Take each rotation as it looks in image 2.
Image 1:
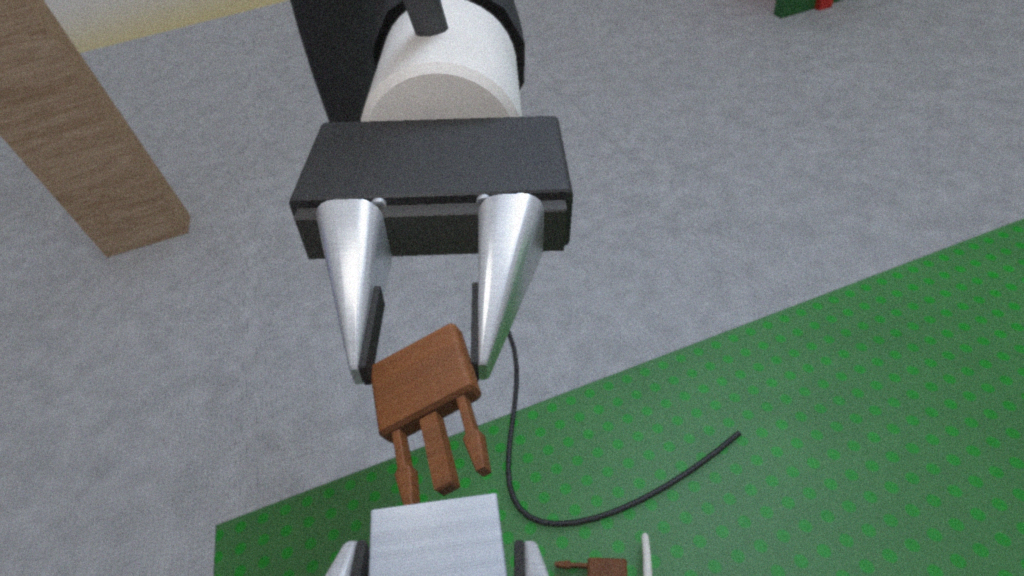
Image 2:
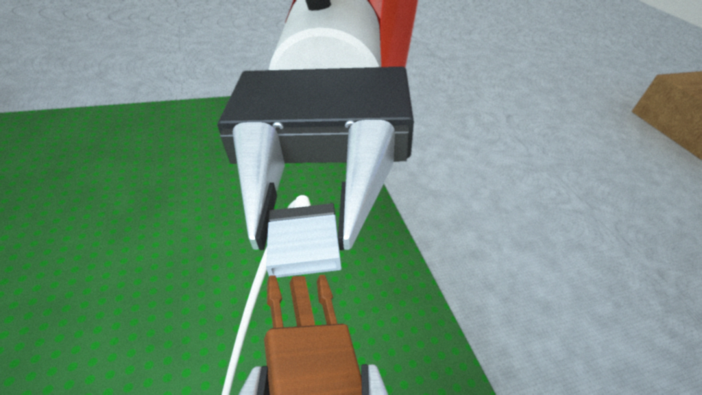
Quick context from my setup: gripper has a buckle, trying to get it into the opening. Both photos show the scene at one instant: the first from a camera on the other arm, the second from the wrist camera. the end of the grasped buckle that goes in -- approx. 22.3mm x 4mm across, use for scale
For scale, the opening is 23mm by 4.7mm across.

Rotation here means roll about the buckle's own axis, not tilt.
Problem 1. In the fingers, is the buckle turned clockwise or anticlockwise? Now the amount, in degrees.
Clockwise, 23 degrees
